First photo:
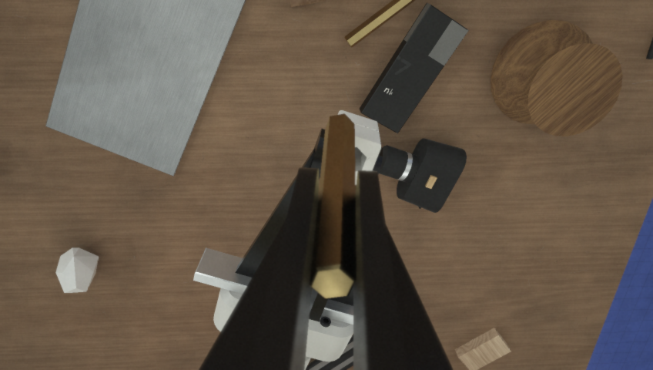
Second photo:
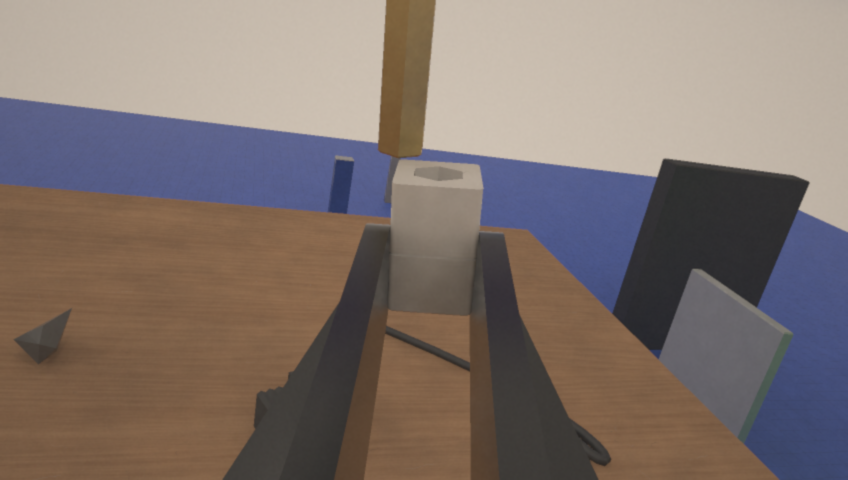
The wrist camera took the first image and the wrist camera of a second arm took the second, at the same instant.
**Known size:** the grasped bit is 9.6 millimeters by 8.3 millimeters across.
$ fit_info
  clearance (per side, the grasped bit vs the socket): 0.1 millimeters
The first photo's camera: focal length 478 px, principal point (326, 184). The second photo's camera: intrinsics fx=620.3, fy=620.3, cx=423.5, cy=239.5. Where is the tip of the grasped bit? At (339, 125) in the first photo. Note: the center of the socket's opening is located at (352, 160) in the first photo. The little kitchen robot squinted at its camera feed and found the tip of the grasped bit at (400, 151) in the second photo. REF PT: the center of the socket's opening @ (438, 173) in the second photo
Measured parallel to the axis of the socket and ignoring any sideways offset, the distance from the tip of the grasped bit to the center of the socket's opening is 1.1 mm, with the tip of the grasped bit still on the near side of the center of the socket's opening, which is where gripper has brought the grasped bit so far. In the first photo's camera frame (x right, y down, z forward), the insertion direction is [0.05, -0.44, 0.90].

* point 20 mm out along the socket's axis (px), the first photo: (352, 186)
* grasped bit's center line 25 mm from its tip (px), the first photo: (338, 164)
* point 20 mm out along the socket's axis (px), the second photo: (446, 57)
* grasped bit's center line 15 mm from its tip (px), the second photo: (406, 73)
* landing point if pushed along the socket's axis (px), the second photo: (400, 156)
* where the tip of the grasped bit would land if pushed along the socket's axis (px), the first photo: (340, 124)
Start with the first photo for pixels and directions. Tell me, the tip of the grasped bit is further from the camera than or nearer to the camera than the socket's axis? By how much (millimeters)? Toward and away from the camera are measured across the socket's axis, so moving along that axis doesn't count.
nearer, 12.2 mm
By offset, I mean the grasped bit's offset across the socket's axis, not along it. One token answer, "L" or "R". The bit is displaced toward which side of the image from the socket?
L
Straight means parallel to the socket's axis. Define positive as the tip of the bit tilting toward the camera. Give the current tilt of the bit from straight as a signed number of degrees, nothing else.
6.3
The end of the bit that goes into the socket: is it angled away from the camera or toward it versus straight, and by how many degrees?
Toward the camera, 6.3°
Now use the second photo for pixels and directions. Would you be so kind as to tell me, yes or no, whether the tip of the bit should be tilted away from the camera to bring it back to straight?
No
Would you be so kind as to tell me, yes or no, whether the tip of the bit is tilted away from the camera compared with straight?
Yes
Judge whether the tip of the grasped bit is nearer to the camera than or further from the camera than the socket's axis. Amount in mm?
further, 10.7 mm
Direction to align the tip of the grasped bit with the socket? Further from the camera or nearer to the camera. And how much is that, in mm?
nearer, 10.7 mm
